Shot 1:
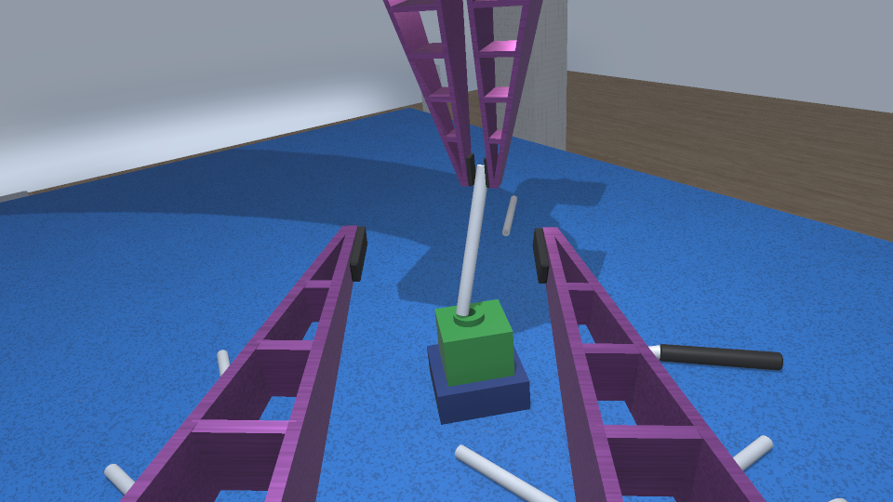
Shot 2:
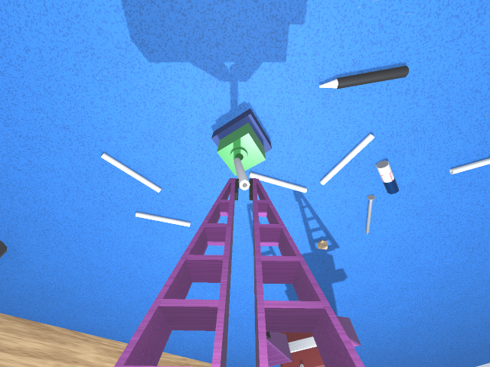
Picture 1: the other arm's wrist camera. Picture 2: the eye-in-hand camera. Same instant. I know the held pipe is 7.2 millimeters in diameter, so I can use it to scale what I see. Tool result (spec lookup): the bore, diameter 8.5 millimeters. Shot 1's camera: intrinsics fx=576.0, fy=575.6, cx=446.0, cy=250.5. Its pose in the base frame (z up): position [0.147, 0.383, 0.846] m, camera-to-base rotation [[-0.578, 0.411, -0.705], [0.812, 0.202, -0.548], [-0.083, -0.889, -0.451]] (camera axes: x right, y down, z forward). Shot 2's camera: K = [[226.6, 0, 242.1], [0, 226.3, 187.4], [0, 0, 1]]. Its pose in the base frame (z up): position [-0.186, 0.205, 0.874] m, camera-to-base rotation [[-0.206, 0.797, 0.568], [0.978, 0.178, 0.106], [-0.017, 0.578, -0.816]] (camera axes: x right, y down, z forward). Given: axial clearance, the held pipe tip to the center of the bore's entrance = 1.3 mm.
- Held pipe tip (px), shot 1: (462, 313)
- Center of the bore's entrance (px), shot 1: (468, 312)
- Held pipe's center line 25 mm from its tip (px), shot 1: (468, 271)
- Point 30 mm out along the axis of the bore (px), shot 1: (464, 266)
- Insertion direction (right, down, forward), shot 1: [0.08, 0.89, 0.45]
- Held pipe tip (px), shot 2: (237, 161)
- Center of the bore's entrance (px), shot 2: (239, 157)
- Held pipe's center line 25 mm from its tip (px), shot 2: (238, 166)
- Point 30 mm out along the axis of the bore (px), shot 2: (238, 172)
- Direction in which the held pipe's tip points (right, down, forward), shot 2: [-0.08, -0.31, 0.95]
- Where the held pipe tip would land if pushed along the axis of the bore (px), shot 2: (237, 160)
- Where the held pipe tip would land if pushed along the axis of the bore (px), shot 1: (462, 315)

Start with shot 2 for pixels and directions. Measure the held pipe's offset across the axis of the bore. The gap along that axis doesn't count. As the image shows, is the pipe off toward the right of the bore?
No

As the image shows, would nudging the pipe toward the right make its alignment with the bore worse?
No

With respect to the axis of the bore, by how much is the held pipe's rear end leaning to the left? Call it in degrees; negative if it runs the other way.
-4

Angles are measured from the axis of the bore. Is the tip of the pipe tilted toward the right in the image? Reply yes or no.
no

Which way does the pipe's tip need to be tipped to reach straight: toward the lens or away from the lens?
Toward the lens, by 18°.

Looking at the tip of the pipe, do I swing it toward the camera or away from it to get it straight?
Toward

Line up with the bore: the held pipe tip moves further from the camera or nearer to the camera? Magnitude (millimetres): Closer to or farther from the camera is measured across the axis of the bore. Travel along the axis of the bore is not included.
4.3 mm nearer

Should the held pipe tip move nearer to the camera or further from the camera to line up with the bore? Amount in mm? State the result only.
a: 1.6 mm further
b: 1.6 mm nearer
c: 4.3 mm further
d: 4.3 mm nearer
d

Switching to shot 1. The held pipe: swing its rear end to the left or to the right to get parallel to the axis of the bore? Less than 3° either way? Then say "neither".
Left

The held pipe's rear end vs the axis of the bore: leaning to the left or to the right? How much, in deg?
12° right
